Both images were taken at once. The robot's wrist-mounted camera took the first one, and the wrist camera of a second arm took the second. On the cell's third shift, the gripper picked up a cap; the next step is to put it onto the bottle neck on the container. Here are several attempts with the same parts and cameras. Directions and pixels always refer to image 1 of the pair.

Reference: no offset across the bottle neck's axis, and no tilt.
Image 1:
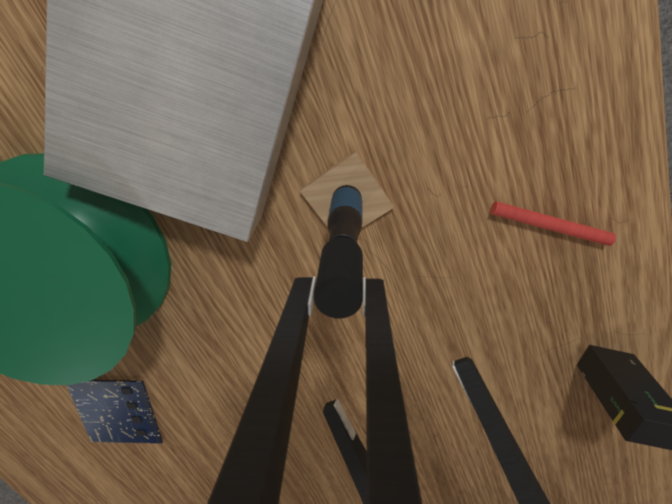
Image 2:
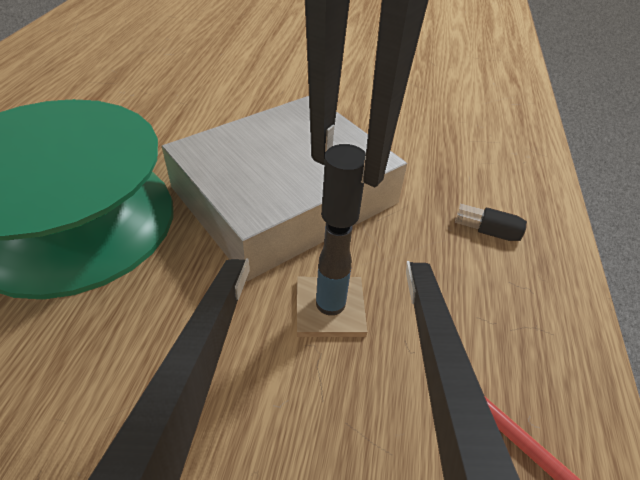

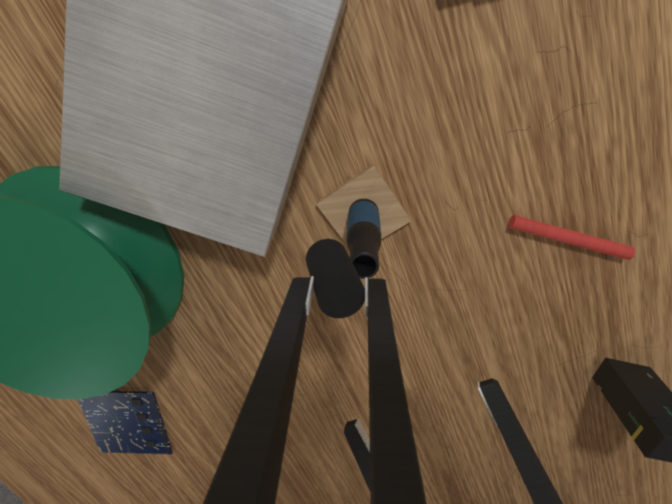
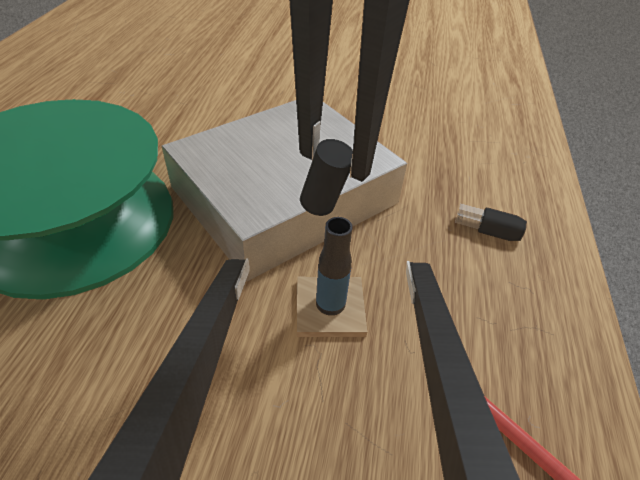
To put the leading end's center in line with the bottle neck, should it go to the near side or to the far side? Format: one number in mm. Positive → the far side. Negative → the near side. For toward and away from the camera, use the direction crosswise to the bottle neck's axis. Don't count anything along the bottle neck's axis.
4.0

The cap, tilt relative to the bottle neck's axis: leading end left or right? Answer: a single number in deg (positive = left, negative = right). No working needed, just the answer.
14
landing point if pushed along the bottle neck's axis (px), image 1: [326, 254]

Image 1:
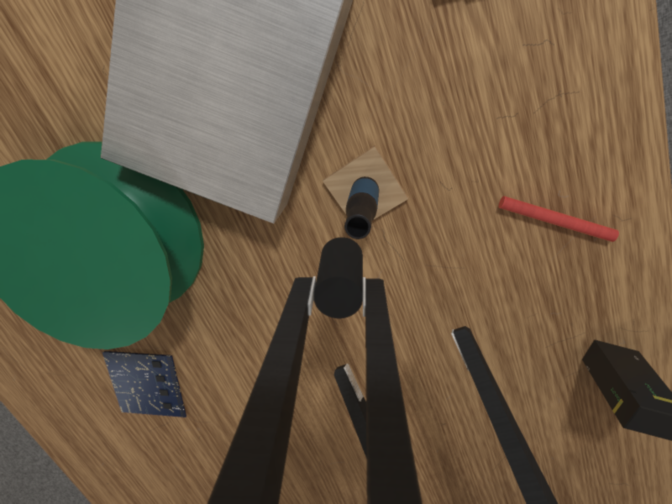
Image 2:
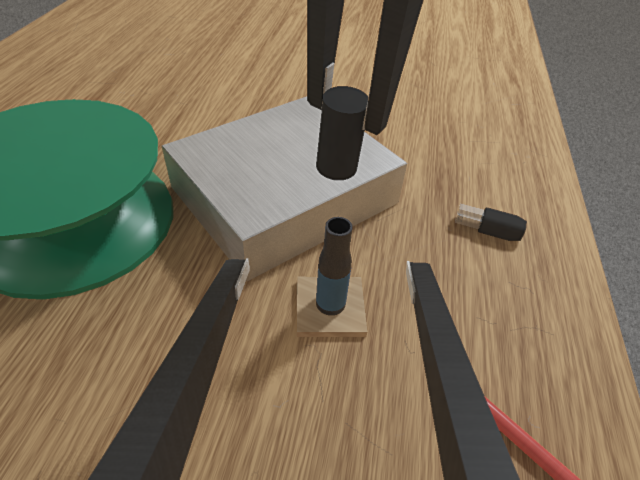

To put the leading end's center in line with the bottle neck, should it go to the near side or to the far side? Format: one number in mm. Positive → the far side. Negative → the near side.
-0.7

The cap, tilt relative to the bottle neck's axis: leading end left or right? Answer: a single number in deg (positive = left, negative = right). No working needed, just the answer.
4
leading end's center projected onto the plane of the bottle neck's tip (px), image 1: [349, 226]

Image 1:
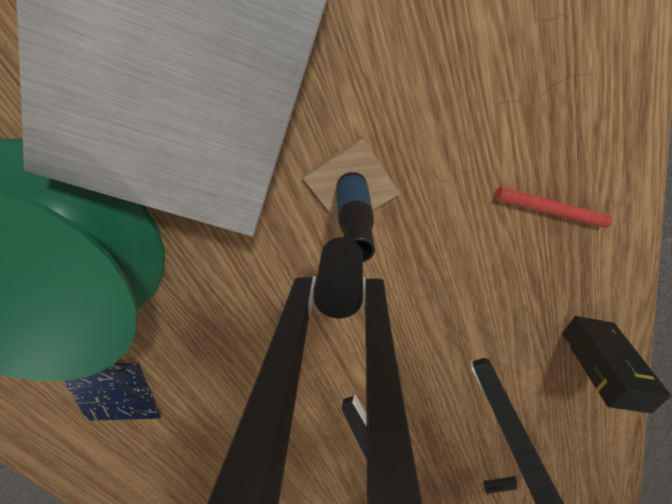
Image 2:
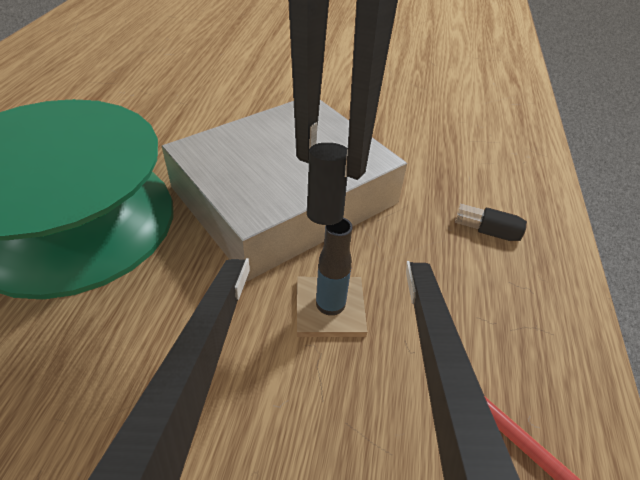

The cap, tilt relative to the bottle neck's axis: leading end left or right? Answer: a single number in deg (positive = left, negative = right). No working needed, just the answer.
-4
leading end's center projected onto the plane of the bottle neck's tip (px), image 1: [341, 251]
